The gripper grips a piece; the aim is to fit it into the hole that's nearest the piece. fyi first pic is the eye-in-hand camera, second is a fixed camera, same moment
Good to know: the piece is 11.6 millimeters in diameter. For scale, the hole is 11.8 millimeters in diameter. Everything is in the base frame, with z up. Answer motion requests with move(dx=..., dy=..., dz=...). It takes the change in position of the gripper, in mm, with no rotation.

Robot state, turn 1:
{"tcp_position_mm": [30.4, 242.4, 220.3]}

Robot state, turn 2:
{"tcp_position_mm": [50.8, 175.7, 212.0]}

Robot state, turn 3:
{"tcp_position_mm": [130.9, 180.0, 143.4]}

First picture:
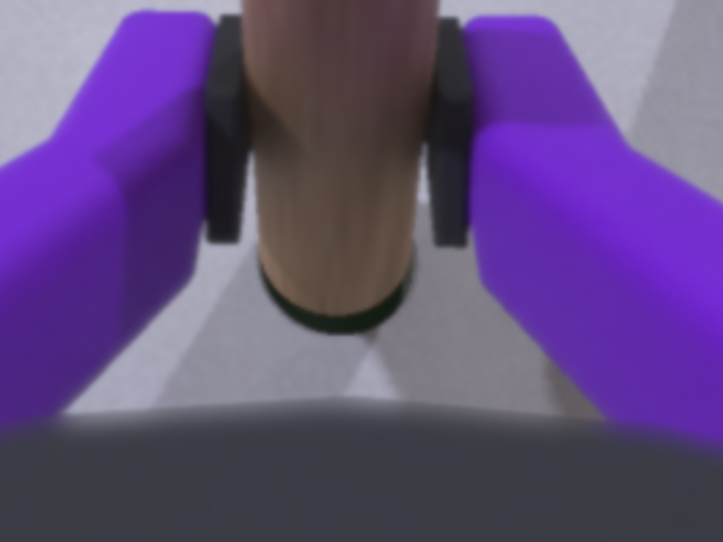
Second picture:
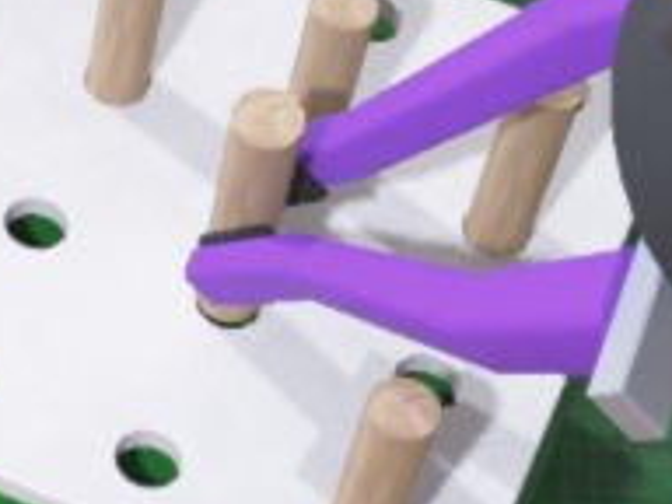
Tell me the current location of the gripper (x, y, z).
[130.9, 180.0, 143.4]

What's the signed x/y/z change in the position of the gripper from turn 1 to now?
[100.5, -62.4, -76.9]

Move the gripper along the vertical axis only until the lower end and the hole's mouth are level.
move(dx=0.0, dy=0.0, dz=-3.0)
